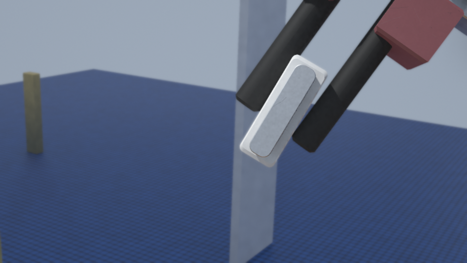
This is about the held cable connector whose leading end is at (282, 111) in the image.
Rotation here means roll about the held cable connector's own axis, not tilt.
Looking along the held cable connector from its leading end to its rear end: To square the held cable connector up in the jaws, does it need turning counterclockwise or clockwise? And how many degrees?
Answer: clockwise, 5°

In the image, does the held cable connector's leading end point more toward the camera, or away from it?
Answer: toward
